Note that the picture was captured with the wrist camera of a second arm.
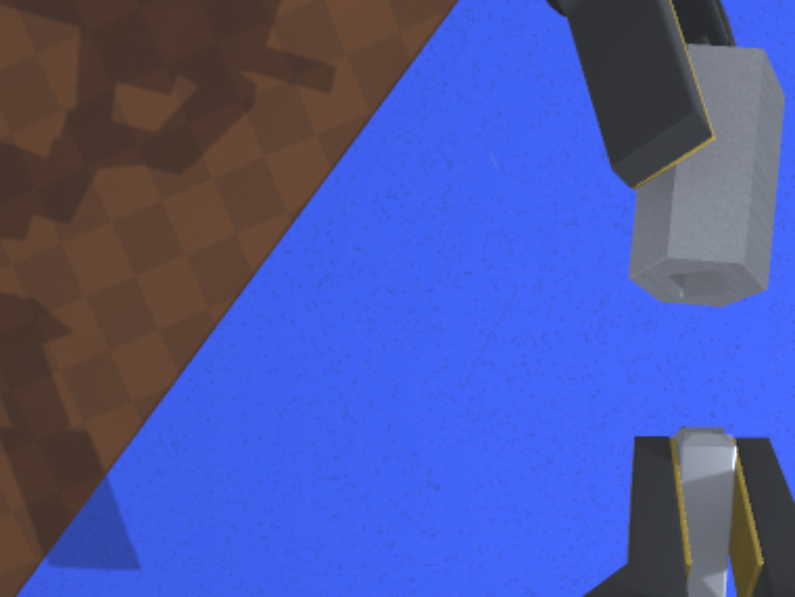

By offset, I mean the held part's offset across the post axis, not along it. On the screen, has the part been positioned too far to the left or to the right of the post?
It has been positioned too far to the left.
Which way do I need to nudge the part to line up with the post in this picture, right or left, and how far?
Right, 2.6 mm
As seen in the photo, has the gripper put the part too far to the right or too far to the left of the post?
It has put it too far to the left.
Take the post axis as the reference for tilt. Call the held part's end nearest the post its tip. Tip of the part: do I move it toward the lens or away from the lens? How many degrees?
Away from the lens, 20°
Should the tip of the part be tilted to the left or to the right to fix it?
The tip should be tilted to the right.
